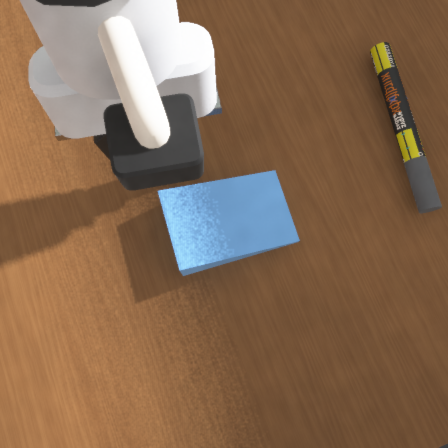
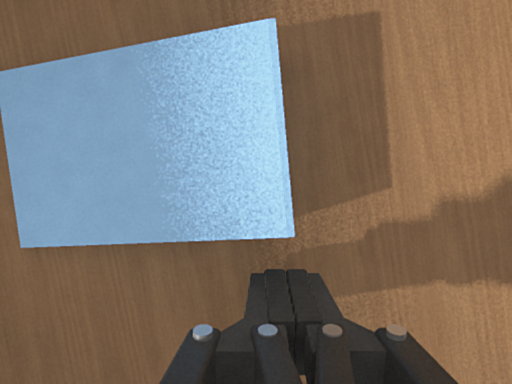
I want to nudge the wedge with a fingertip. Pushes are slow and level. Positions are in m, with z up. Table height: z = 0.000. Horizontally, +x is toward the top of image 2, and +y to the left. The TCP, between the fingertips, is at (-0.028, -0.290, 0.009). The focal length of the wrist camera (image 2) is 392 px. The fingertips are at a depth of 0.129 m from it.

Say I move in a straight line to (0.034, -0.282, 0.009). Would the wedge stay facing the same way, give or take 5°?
No

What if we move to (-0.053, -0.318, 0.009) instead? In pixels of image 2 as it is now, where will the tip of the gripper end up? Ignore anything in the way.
(366, 365)
